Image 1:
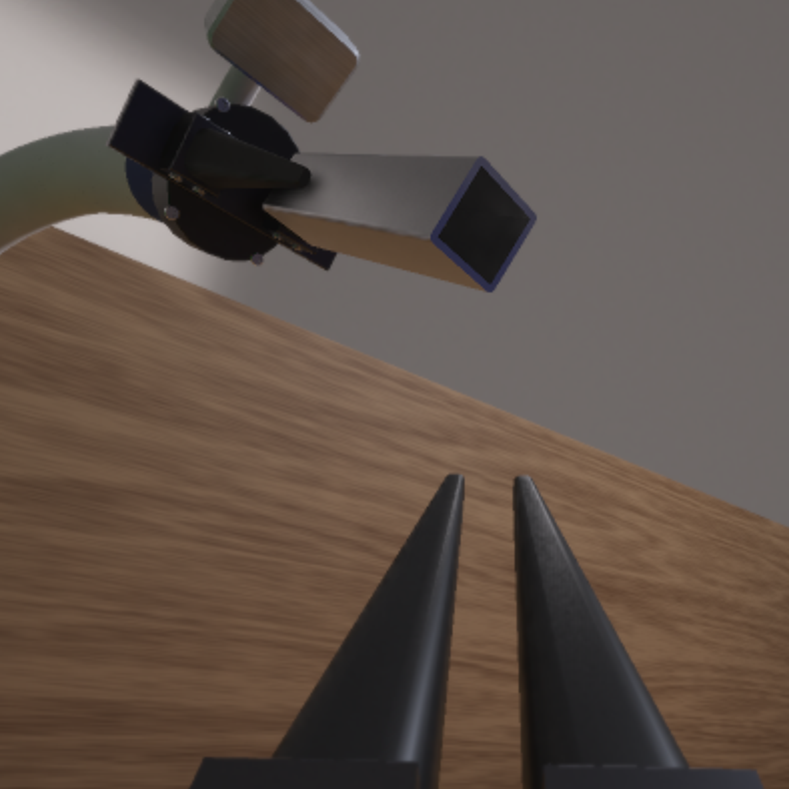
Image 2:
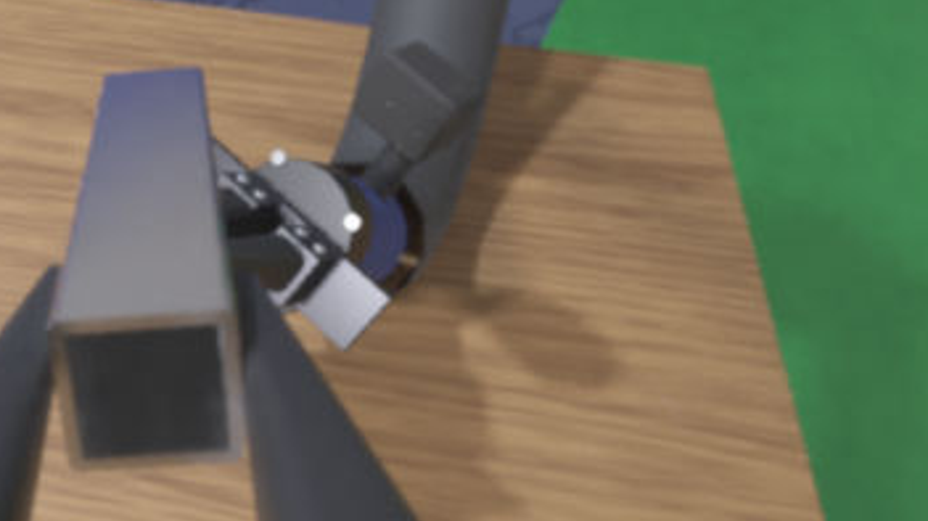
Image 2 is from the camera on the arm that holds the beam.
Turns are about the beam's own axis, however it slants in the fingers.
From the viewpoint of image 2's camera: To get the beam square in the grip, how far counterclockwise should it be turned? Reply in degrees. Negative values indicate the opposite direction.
-6
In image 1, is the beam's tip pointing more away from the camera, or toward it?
toward
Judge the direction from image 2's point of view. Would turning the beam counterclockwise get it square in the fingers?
no
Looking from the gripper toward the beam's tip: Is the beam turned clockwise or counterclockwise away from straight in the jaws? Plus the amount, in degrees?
counterclockwise, 6°
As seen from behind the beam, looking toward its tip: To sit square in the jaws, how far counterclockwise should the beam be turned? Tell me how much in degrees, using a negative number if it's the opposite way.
-6
